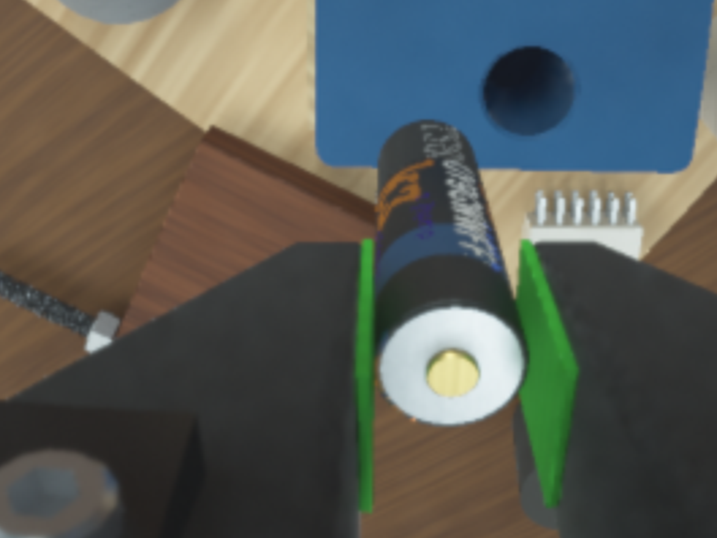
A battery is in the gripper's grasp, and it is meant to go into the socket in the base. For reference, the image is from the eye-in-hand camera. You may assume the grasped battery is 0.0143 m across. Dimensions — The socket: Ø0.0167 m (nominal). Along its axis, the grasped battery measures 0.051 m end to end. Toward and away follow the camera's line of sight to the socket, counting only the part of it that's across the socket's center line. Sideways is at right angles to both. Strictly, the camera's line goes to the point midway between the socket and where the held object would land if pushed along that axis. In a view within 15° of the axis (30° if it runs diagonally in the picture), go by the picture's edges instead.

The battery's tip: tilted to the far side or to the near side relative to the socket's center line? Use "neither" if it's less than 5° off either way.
neither
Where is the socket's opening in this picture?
(530, 92)
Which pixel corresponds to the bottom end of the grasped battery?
(426, 165)
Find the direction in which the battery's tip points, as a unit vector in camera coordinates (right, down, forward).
[-0.03, -0.38, 0.92]
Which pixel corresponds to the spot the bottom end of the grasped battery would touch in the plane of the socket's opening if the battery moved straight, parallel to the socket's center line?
(419, 111)
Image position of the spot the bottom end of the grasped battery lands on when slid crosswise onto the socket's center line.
(560, 142)
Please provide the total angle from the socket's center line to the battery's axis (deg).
0.8
